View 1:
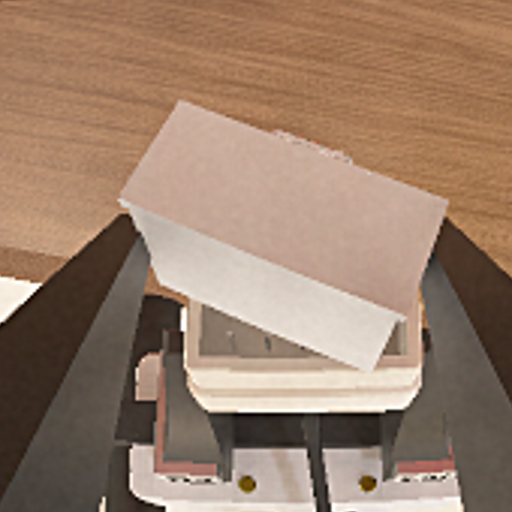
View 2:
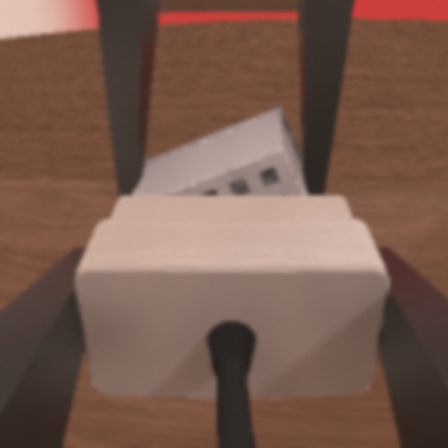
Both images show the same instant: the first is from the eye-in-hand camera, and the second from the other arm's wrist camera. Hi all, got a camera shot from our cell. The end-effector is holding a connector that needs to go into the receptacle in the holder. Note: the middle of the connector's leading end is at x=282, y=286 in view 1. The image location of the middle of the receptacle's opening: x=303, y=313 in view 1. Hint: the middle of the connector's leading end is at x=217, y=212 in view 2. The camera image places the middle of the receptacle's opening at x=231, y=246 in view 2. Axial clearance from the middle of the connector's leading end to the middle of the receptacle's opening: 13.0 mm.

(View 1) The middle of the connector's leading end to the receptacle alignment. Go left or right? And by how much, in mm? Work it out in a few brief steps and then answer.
Leading end at x=282, y=286, receptacle at x=303, y=313
Gap along the axis ≈ 13.0 mm
Pushed straight in, it lands at x=286, y=315
Its miss has a component of 17.3 px left
Scale that way ≈ 6.18 px/mm
Offset = 17.3 / 6.18 = 2.8 mm
Answer: 2.8 mm right

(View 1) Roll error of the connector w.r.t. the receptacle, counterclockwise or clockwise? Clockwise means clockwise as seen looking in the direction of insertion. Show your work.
Across its leading end, its midline runs from x=182, y=243 to x=389, y=328
Matched to the receptacle, that would run from x=170, y=283 to x=395, y=286
So it's rolled about 23° clockwise
Answer: clockwise

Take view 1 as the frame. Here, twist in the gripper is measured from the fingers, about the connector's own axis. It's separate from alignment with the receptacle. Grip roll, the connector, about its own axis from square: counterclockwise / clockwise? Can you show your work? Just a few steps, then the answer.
Across its leading end, its midline runs from x=182, y=243 to x=389, y=328
Square in the fingers, that would run from x=170, y=283 to x=395, y=286
So it's rolled about 23° clockwise
Answer: clockwise

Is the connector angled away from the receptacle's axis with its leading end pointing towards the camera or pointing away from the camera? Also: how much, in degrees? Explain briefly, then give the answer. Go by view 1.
Leading end at x=282, y=286
20 mm back along its center line: x=283, y=225
If it were straight, that would be at x=276, y=224
The difference has a component of 0.5 px towards the camera
At about 7.49 px/mm, that's 0.5 / 7.49 = 0.1 mm
Its back end leans asin(0.1 / 20) = 0° that way
Answer: 0 degrees
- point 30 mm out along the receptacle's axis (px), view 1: x=300, y=233
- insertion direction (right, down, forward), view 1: [0.01, 0.54, 0.84]
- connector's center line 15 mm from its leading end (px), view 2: x=221, y=181
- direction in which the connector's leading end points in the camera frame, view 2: [-0.04, 0.42, -0.90]
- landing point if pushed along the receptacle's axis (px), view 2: x=215, y=245

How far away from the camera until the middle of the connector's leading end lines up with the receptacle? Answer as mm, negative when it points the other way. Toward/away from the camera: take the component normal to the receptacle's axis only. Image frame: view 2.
0.2
